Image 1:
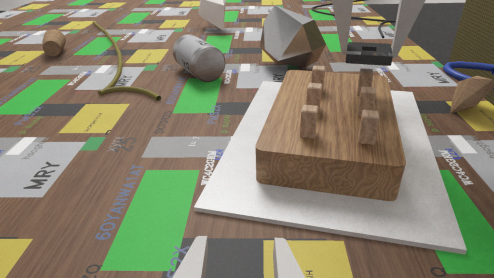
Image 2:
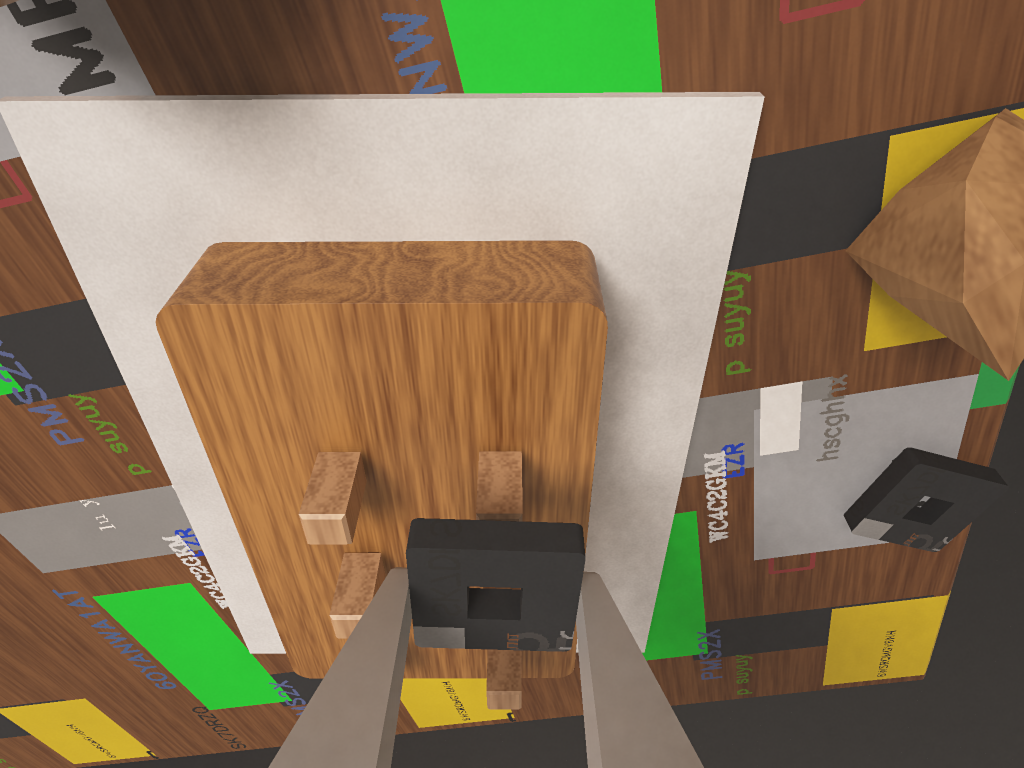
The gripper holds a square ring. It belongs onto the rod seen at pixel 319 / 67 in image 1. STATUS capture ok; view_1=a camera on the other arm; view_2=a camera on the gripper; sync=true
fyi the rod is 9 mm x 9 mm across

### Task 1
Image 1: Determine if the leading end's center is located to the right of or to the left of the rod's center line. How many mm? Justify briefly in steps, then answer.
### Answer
Leading end at (367, 57), rod at (319, 67)
Gap along the axis ≈ 9.4 mm
Pushed straight on, it lands at (365, 70)
Its miss has a component of 47.1 px right
Scale that way ≈ 1.4 px/mm
Offset = 47.1 / 1.4 = 33.6 mm
So: right, 33.6 mm
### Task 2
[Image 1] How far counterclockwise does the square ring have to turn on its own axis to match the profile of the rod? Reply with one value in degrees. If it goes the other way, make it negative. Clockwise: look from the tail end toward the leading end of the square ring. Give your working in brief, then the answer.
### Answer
Across its leading end, its midline runs from (346, 56) to (390, 59)
Matched to the rod, that would run from (346, 56) to (390, 58)
So it's rolled about 2° clockwise
So: 2
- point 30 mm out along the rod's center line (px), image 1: (322, 26)
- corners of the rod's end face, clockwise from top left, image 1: (314, 65), (324, 66), (323, 69), (313, 68)
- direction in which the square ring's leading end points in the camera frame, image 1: [0.03, 0.86, 0.51]
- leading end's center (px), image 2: (495, 572)
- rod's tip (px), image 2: (325, 532)
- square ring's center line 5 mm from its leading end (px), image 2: (494, 596)
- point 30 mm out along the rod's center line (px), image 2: (284, 679)
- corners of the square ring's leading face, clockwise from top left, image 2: (410, 516), (583, 522), (569, 621), (419, 616)
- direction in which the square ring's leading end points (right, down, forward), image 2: [0.01, -0.62, 0.79]
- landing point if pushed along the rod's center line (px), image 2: (496, 532)
